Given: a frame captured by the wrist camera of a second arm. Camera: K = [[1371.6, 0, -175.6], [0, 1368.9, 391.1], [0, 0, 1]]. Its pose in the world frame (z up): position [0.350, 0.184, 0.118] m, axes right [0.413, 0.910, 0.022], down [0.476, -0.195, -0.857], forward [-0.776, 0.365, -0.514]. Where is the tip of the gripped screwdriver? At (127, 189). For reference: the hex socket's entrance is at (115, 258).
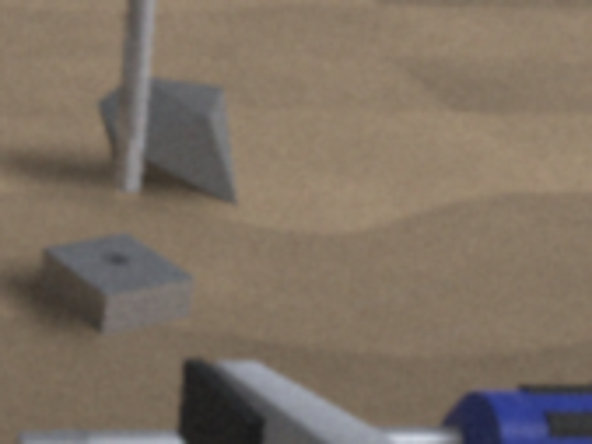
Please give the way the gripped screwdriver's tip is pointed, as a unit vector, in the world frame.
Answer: [0.10, 0.01, -0.99]

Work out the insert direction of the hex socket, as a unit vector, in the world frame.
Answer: [0.00, 0.00, -1.00]

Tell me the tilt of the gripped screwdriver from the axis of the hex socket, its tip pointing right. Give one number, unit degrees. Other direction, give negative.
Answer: 4

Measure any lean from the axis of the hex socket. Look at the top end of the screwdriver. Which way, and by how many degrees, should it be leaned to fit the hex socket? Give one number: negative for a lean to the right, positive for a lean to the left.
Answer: -4°

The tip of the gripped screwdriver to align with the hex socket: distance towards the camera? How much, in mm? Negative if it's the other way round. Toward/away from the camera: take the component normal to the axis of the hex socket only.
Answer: 0.9

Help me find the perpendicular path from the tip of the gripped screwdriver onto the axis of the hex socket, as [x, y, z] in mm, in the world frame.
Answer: [0.4, -0.8, 0.0]

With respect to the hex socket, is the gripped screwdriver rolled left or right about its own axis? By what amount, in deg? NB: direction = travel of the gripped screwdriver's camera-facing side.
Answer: Unclear from this view: somewhere between 33° left and 26° right. I'd look again from closer, or from another side.

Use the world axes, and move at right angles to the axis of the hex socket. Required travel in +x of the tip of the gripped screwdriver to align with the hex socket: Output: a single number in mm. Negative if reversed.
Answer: 0.4

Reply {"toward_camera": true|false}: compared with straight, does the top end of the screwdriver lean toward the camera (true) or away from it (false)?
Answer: {"toward_camera": false}

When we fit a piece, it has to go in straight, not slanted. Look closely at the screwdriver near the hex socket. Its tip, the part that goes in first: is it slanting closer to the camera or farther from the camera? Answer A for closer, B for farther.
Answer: A

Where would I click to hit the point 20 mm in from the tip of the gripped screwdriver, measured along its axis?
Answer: (135, 80)

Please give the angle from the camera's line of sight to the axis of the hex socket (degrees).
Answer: 65

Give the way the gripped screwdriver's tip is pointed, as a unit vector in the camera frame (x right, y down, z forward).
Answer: [0.03, 0.90, 0.43]

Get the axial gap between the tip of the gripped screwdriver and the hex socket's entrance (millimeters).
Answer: 13.6

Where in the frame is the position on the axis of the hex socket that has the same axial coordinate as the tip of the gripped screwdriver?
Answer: (124, 190)

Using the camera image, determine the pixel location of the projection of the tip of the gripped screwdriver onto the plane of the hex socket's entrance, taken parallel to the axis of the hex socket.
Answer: (117, 257)
